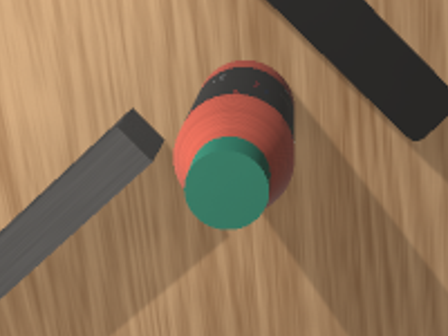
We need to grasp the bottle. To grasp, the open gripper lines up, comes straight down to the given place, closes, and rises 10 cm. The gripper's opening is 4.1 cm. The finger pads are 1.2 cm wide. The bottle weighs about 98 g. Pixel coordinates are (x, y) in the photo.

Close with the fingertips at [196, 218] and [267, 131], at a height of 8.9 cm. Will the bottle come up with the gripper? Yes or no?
Yes
